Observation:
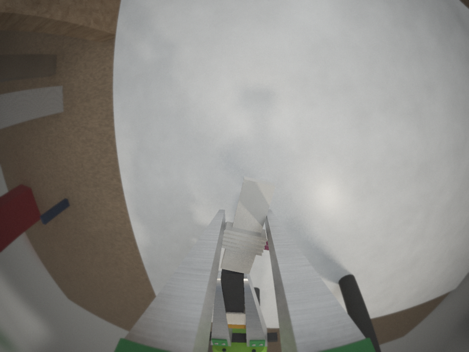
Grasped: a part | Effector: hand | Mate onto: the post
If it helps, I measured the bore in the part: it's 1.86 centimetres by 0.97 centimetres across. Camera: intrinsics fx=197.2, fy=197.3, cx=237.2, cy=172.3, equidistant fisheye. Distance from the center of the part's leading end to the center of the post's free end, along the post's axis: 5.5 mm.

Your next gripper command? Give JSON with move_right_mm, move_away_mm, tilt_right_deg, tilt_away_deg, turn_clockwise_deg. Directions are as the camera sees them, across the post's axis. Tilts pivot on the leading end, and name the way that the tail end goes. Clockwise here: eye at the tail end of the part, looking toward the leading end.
{"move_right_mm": -2.1, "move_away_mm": 1.5, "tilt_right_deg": -14, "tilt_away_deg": -3, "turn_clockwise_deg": 0}

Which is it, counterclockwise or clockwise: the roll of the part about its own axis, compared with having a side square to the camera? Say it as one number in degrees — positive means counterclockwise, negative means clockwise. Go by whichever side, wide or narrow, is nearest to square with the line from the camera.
6.9

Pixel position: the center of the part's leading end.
x=235, y=266

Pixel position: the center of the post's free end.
x=232, y=270

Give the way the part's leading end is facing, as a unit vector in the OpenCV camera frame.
[-0.22, 0.95, 0.23]

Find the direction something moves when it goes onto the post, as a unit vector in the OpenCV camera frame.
[0.02, 0.96, 0.29]

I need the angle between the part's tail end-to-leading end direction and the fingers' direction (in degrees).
93.6

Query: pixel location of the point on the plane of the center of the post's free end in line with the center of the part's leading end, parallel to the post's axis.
x=235, y=271

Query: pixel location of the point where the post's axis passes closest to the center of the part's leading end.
x=232, y=265

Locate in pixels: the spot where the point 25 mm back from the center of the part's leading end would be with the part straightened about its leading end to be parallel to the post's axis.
x=234, y=240
